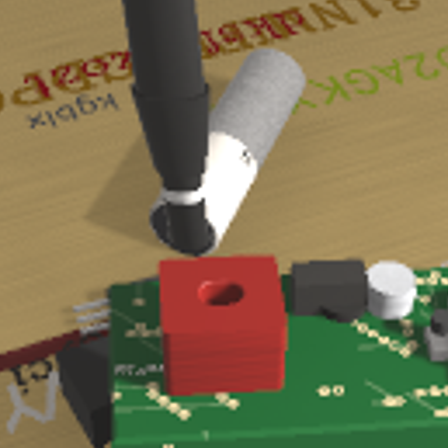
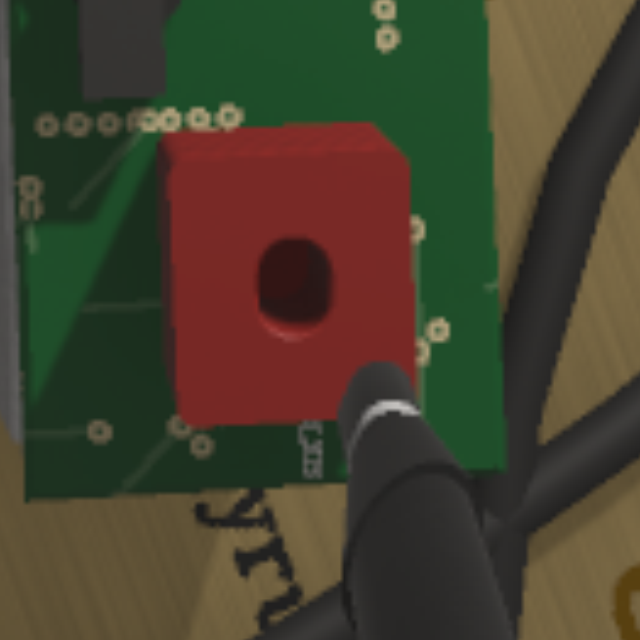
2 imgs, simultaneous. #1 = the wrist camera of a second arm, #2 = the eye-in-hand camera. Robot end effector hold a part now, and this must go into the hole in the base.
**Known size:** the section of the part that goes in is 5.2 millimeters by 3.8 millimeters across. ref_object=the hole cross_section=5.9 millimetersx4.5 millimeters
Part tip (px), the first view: (189, 240)
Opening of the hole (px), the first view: (221, 292)
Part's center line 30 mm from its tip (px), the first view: (161, 25)
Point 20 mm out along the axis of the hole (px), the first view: (221, 172)
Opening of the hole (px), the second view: (294, 287)
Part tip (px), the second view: (375, 402)
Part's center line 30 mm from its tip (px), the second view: (429, 624)
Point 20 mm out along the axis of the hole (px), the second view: (337, 364)
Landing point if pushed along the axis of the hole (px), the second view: (346, 354)
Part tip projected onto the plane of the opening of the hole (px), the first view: (191, 309)

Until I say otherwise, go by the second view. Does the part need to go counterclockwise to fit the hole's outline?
Yes

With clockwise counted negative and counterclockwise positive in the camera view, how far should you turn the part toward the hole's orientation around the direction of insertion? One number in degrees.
+26°

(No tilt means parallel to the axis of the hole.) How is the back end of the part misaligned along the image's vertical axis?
Tilted down

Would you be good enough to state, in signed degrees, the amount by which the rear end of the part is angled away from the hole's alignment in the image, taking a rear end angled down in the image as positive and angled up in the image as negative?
+5°

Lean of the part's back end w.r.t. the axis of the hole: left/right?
Left

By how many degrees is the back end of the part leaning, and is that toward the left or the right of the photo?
4°, toward the left.

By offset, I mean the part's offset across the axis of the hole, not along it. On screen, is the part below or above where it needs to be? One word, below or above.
below

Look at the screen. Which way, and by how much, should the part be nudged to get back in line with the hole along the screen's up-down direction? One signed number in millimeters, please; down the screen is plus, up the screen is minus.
-4 mm

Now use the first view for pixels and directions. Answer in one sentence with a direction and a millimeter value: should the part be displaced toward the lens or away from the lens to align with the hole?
It should be displaced 3 mm away from the lens.

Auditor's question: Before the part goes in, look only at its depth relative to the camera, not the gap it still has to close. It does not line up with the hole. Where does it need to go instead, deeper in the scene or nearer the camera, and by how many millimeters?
Deeper in the scene, 3 mm

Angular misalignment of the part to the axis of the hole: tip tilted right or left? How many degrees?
Right, 5 degrees

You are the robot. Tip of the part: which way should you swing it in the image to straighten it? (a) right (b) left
b

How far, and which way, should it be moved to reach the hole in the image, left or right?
4 mm right

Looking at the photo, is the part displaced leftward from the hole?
Yes
